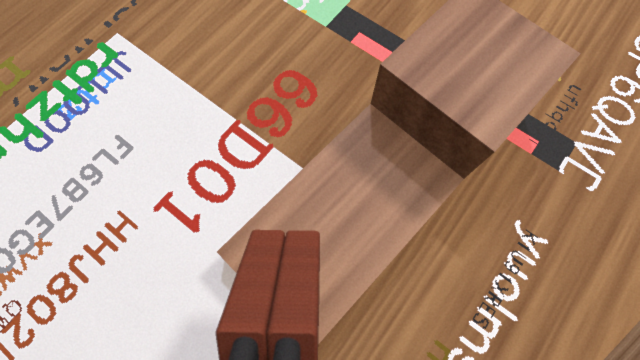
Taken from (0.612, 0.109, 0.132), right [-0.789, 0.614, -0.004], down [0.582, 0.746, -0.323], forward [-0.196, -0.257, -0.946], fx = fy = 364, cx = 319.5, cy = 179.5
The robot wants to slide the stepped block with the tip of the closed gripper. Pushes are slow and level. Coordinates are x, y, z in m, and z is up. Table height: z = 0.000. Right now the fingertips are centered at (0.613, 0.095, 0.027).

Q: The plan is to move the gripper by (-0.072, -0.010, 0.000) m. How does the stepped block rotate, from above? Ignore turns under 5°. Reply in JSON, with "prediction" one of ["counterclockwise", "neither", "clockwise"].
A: {"prediction": "neither"}
